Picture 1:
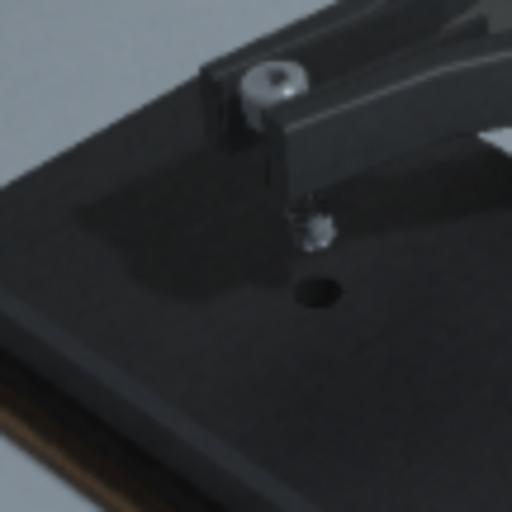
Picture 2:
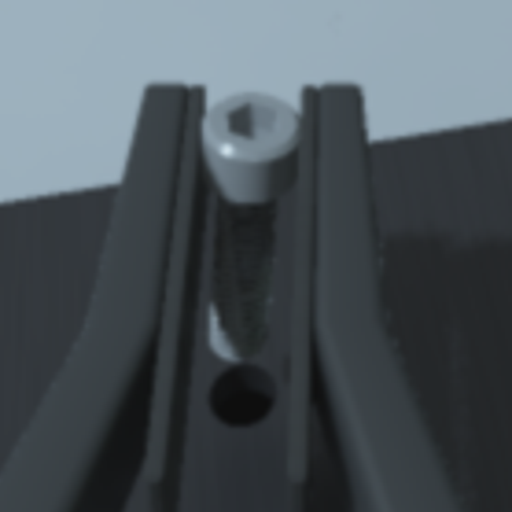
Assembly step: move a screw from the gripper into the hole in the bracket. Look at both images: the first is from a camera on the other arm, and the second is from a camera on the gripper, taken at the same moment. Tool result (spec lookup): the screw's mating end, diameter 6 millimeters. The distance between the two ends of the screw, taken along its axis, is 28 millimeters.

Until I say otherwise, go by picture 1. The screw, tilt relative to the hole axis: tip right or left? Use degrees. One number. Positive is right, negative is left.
11
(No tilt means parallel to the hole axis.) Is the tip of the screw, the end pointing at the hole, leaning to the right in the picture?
Yes
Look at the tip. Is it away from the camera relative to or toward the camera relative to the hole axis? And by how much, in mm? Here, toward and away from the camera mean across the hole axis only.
0 mm
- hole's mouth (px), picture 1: [317, 292]
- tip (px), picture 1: [314, 237]
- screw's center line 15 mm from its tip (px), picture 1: [291, 154]
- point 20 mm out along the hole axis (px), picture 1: [314, 183]
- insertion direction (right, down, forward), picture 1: [0.00, 0.83, 0.56]
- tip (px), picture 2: [237, 338]
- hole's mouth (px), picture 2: [242, 395]
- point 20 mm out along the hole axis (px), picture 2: [225, 278]
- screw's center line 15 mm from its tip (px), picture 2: [245, 227]
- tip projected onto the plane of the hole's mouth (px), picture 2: [246, 394]
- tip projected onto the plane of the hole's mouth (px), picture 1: [315, 291]
